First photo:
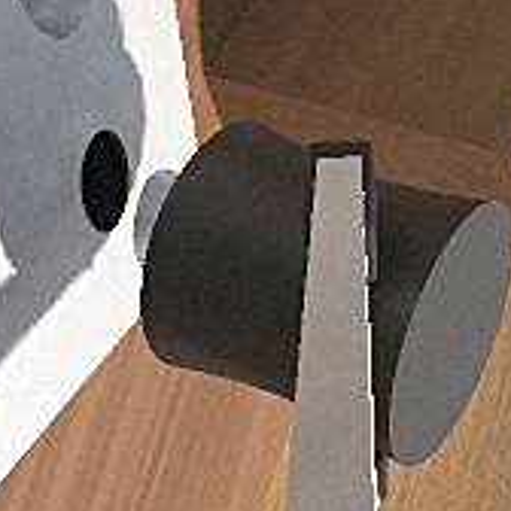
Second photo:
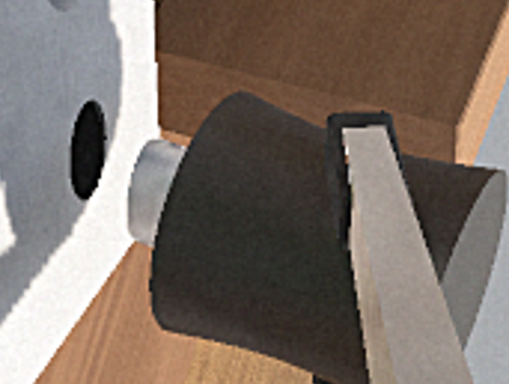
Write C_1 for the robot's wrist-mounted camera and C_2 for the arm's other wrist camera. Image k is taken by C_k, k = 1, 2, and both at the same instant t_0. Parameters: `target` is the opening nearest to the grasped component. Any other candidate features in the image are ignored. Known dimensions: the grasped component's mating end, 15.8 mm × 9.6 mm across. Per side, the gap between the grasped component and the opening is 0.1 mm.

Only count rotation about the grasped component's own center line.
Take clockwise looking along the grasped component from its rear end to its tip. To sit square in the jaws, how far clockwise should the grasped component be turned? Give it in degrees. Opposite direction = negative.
-16
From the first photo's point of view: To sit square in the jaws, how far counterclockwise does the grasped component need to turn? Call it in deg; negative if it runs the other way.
16
